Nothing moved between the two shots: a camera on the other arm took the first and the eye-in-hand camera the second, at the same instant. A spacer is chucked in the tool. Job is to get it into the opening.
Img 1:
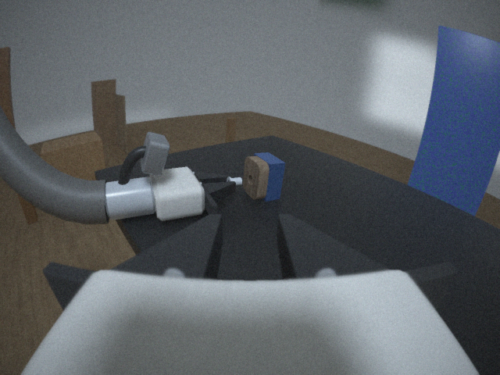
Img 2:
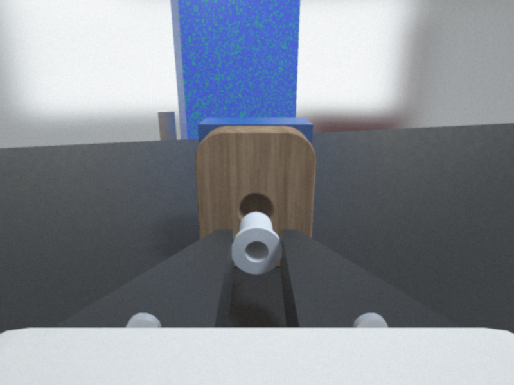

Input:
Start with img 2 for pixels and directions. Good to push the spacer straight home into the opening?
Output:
Yes. It's lined up and straight, so push it straight in.
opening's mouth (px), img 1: (250, 180)
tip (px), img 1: (240, 181)
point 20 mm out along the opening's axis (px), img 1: (237, 181)
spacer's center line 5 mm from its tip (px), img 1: (237, 181)
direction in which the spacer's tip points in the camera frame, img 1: [0.87, -0.12, 0.47]
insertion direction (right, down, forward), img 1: [0.88, -0.14, 0.45]
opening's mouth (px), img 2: (255, 210)
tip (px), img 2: (255, 227)
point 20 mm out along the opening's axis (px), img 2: (255, 233)
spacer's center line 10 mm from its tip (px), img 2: (256, 239)
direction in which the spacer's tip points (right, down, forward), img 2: [-0.02, -0.30, 0.95]
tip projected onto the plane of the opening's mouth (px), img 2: (256, 209)
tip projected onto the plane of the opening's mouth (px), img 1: (250, 179)
